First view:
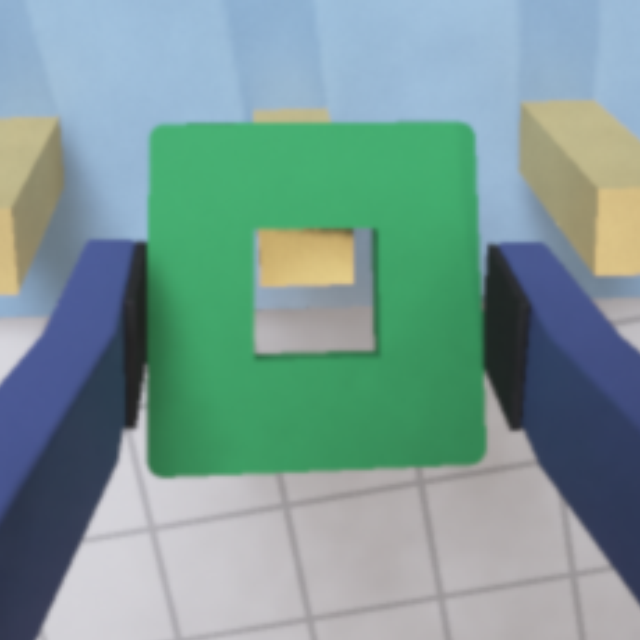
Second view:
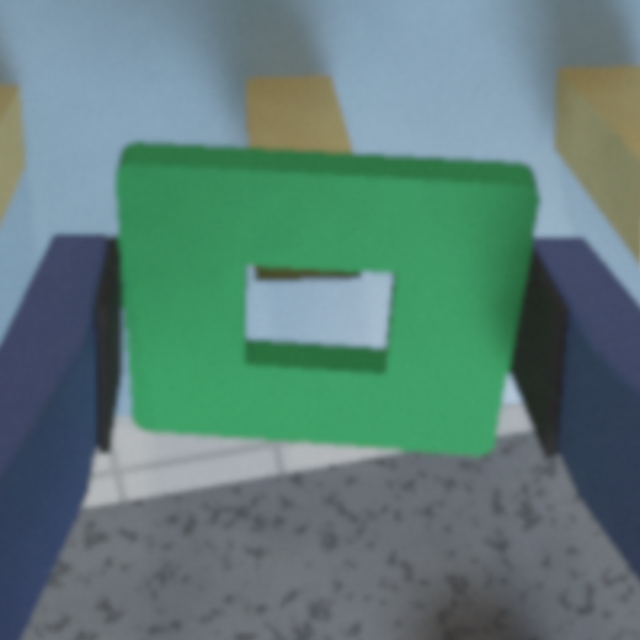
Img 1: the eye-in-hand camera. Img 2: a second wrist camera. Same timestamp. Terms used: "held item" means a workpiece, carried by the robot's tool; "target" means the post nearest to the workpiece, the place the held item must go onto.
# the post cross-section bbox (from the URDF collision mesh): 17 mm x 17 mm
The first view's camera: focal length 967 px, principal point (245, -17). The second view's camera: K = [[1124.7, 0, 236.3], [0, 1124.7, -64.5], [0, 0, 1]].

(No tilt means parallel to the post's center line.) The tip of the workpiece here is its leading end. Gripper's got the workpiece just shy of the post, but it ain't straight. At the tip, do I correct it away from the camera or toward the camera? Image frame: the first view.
Toward
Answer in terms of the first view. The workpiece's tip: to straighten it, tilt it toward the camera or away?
Toward, by 18°.
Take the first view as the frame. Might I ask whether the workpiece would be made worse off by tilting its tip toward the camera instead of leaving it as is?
No
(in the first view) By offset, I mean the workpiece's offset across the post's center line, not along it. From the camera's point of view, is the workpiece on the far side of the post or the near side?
The near side
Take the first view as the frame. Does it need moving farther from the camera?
Yes.
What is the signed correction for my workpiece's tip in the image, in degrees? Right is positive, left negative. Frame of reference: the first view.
8°
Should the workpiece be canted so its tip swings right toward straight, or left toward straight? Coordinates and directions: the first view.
Right
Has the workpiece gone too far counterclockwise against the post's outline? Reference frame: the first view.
No
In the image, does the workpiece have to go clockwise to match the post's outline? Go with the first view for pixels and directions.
No.
